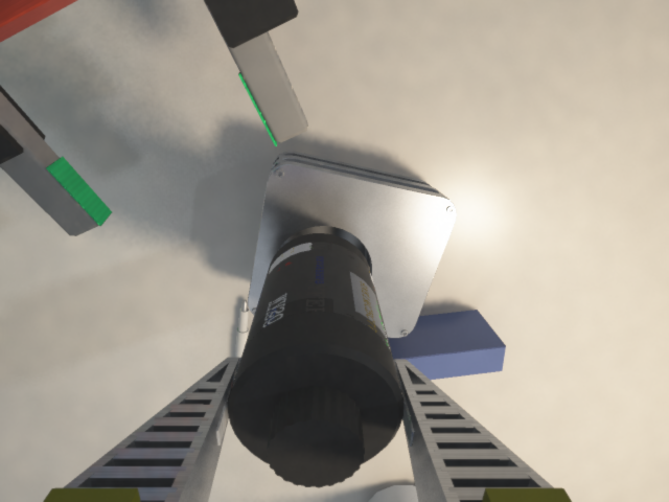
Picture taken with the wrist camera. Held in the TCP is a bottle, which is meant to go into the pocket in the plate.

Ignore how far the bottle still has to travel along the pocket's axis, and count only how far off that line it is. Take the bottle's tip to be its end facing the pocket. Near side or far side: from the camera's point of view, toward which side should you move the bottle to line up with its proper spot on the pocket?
Far side
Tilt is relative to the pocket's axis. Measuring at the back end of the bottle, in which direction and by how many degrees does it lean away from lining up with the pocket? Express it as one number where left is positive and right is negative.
+3°
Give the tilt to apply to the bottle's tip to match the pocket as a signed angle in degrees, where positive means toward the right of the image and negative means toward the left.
-3°
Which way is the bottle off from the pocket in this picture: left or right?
left
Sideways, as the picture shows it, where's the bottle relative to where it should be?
Too far left
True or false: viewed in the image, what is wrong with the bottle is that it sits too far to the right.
False
